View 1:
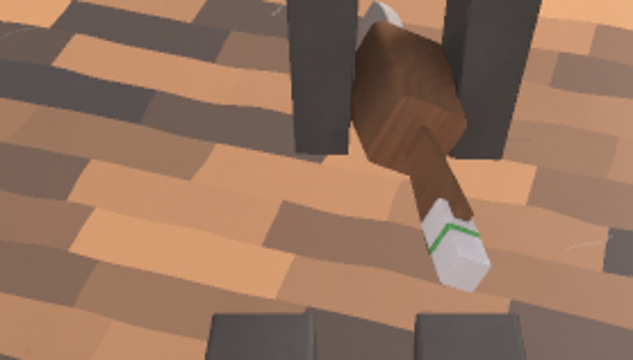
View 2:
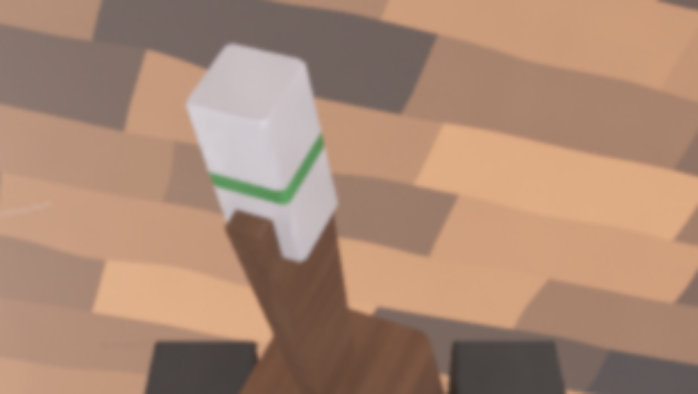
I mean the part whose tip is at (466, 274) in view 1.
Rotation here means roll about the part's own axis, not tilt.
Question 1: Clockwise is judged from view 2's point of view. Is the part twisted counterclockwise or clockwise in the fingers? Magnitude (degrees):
clockwise, 25.1 degrees
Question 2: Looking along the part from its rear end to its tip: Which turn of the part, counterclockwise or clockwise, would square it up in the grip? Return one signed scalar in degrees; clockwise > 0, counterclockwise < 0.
+25.1
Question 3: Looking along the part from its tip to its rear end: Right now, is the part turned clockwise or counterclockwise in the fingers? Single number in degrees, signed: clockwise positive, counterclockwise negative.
+25.1
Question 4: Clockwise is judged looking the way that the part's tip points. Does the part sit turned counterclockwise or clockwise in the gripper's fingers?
counterclockwise
